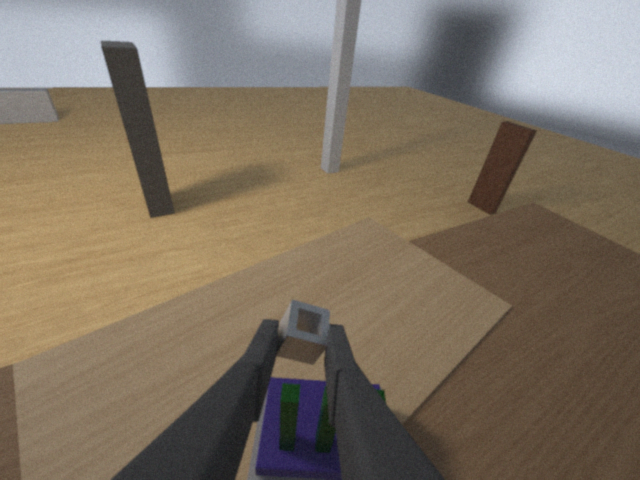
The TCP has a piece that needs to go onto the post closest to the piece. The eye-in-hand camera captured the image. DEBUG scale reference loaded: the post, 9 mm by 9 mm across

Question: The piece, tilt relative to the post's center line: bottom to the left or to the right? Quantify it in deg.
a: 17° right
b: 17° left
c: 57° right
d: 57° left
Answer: b
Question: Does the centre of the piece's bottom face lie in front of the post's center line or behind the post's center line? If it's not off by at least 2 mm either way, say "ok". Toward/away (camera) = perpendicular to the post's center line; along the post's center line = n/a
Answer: ok
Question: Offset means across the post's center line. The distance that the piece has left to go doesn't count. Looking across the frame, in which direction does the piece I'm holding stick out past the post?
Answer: To the right.
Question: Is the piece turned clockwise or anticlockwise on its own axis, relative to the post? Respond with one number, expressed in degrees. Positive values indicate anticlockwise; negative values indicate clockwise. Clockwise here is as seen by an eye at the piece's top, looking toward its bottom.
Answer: 0
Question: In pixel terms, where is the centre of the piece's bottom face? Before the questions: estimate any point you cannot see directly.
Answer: (296,342)
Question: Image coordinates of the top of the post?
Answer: (290,392)
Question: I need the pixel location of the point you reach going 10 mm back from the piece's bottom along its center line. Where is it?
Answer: (304,329)
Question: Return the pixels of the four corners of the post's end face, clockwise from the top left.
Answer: (282,382), (300,384), (299,402), (279,401)
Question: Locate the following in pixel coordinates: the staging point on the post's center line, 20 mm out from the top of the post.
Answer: (291,369)
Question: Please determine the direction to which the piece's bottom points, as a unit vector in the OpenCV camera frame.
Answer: [-0.38, 0.70, 0.60]
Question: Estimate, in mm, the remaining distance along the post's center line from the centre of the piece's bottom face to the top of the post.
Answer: 40.4 mm
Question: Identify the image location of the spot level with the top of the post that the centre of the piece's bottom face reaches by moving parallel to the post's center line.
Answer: (292,392)
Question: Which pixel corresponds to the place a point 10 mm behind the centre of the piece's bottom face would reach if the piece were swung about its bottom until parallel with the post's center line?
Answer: (297,326)
